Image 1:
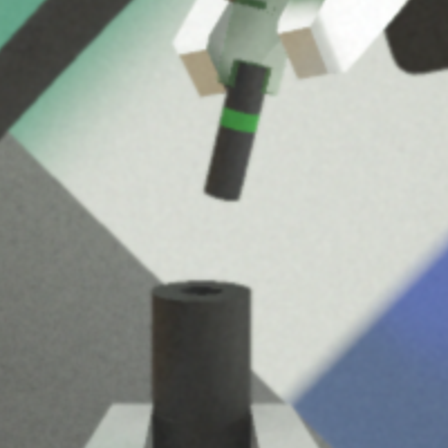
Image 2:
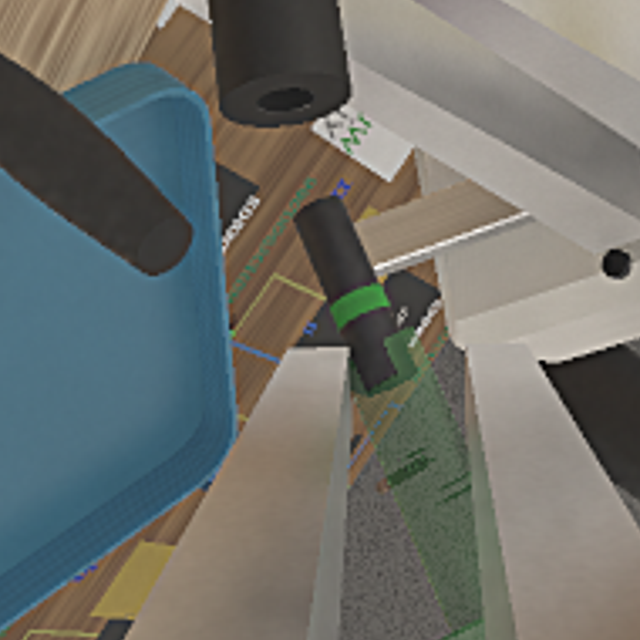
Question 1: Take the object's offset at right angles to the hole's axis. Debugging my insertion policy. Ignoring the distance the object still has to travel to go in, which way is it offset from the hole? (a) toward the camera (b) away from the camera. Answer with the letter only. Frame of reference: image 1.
b
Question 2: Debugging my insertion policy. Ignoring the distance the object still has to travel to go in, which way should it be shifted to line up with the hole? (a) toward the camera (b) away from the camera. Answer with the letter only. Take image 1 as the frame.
a
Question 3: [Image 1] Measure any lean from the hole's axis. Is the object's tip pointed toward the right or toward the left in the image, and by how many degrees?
Toward the left, 13°
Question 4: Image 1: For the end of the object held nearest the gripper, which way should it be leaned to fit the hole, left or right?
left
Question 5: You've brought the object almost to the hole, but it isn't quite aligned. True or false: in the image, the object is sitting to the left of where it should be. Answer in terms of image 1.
False
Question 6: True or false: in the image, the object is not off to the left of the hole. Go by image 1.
True
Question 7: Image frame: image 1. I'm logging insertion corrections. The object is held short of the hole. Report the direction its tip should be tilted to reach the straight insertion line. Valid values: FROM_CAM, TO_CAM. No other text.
TO_CAM
